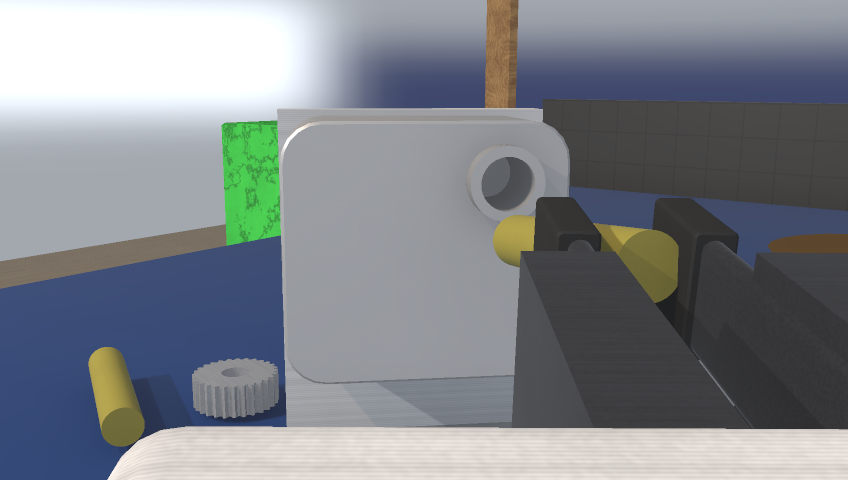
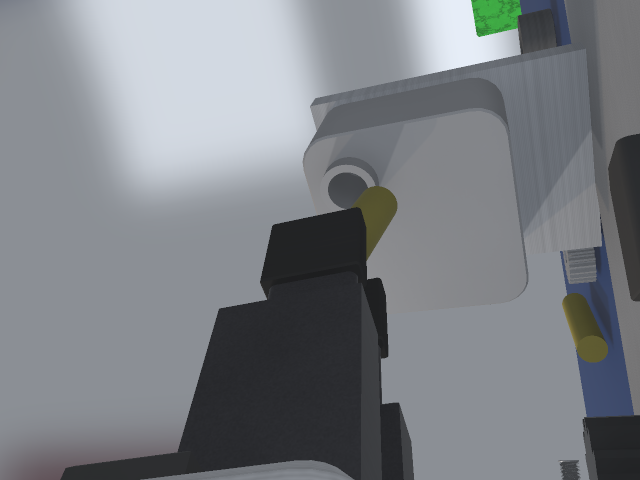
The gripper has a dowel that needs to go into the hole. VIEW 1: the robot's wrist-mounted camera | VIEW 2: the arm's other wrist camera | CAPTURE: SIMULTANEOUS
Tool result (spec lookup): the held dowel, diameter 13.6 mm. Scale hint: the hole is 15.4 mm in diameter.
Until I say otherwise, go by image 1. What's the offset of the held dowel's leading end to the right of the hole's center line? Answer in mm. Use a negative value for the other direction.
-0.6
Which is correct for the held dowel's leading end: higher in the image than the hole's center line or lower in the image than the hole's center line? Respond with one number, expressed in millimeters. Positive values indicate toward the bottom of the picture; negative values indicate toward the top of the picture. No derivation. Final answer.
13.2
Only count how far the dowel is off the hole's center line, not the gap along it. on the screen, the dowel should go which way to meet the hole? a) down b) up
b
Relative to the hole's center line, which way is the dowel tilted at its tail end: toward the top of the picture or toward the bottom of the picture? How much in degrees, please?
Up, 7°
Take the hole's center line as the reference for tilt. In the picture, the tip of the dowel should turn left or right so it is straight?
right
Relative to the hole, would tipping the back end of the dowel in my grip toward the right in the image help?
No
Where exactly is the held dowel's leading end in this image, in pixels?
(517, 240)
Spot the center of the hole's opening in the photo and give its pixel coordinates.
(508, 184)
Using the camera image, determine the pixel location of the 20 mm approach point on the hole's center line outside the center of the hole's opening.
(526, 193)
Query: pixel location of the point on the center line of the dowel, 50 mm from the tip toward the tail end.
(602, 257)
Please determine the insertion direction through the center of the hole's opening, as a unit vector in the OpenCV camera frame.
[-0.12, -0.19, 0.97]
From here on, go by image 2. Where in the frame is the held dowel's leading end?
(378, 204)
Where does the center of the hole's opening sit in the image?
(348, 191)
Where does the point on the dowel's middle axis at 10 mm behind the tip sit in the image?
(370, 215)
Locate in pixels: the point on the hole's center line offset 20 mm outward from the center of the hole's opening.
(338, 216)
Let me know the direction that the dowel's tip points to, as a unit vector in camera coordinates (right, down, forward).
[0.34, -0.41, 0.85]
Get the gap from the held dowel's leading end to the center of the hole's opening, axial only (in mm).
14.3 mm
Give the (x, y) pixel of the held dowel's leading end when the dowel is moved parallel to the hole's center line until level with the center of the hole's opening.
(382, 187)
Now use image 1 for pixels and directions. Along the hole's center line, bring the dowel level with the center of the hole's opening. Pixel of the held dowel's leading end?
(505, 230)
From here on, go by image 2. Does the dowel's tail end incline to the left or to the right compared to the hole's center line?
Left
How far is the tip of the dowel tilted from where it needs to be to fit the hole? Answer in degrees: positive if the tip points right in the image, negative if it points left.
+9°
